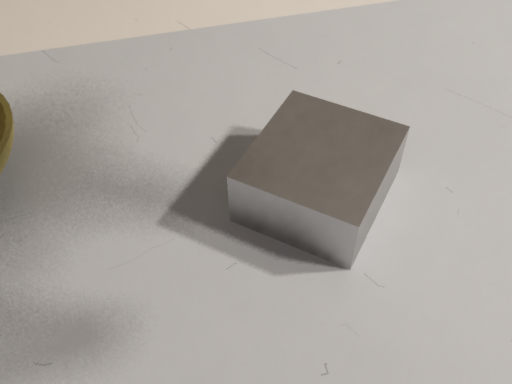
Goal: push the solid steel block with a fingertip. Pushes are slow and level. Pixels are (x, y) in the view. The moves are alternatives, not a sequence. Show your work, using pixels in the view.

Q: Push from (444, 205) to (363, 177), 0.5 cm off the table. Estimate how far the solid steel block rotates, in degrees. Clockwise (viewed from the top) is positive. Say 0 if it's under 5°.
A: Center of mass: (319, 173)
Looking along the push, its line passes 1.6 cm right of the center of mass.
Pushing on the right turns it counterclockwise.
Answer: -22

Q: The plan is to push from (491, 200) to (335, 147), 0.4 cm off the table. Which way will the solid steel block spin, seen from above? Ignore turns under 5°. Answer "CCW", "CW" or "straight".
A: Center of mass: (319, 173)
Looking along the push, its line passes 3.0 cm right of the center of mass.
Pushing on the right turns it counterclockwise.
Answer: CCW

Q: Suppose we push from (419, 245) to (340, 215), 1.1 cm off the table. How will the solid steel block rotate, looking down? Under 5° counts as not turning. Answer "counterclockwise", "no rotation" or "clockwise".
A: Center of mass: (319, 173)
Looking along the push, its line passes 1.5 cm left of the center of mass.
Pushing on the left turns it clockwise.
Answer: clockwise

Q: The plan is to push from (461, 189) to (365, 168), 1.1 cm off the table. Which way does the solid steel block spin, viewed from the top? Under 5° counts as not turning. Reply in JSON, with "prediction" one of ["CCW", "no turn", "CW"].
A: Center of mass: (319, 173)
Looking along the push, its line passes 1.4 cm right of the center of mass.
Pushing on the right turns it counterclockwise.
Answer: {"prediction": "CCW"}

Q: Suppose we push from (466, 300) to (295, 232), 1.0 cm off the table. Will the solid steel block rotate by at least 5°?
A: Center of mass: (319, 173)
Looking along the push, its line passes 3.2 cm left of the center of mass.
Pushing on the left turns it clockwise.
Answer: Yes.

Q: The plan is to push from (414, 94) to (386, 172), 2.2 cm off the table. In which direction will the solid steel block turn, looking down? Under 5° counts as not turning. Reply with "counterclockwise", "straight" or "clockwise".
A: Center of mass: (319, 173)
Looking along the push, its line passes 2.8 cm left of the center of mass.
Pushing on the left turns it clockwise.
Answer: clockwise
